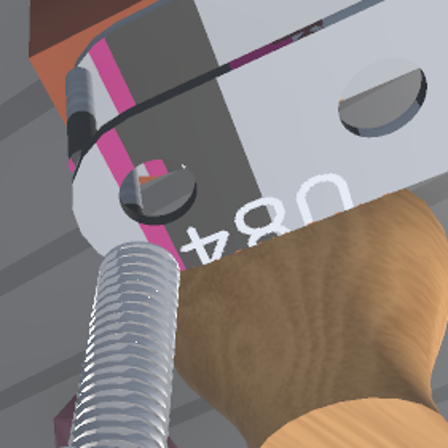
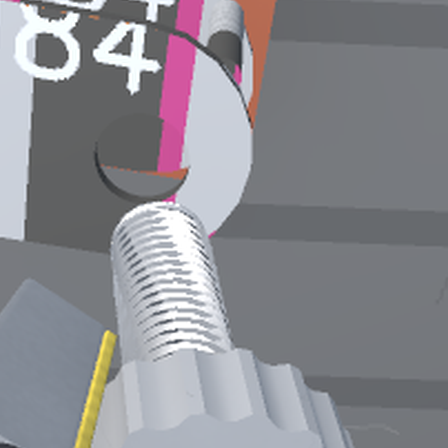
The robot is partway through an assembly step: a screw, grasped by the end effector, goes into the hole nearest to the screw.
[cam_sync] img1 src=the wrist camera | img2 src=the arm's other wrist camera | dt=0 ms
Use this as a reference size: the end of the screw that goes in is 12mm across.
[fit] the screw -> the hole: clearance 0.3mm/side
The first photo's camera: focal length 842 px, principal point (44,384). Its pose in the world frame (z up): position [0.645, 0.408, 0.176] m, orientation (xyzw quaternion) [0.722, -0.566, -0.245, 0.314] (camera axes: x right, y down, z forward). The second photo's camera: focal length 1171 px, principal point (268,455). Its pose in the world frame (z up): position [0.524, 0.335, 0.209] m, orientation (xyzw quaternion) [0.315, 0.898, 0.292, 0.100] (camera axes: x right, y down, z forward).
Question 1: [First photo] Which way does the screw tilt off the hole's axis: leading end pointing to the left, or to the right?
right

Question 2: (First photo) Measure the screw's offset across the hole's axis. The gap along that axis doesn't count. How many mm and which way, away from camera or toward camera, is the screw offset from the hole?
1 mm toward the camera.

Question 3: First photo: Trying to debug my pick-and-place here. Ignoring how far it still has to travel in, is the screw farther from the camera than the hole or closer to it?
Closer

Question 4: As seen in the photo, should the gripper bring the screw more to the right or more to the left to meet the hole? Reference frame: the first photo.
It should bring it more to the right.

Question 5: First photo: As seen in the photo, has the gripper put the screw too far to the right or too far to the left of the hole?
It has put it too far to the left.

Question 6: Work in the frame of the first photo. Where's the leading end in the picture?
(140,271)

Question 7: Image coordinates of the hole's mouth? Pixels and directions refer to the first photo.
(157,193)

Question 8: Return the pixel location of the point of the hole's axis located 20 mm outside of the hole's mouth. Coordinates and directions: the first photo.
(170,272)

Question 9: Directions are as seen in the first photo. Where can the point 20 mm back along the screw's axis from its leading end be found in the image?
(127,372)

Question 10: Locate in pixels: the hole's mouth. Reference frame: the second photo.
(142,159)

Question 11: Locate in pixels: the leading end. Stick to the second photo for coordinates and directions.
(159,243)

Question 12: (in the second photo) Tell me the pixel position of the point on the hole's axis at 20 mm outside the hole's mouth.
(128,224)

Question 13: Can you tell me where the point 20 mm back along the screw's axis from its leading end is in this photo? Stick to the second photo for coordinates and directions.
(175,336)

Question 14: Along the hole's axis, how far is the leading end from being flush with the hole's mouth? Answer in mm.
20 mm

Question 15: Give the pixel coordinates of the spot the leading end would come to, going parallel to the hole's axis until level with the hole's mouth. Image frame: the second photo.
(169,179)

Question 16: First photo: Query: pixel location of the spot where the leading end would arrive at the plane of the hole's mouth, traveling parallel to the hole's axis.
(130,193)

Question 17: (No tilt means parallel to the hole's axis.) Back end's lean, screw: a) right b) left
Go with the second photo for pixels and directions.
a

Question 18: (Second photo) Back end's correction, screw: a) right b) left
b

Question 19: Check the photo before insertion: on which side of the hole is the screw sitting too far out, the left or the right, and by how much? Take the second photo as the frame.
The right, 4 mm

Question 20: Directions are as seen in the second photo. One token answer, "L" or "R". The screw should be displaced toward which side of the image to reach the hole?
L
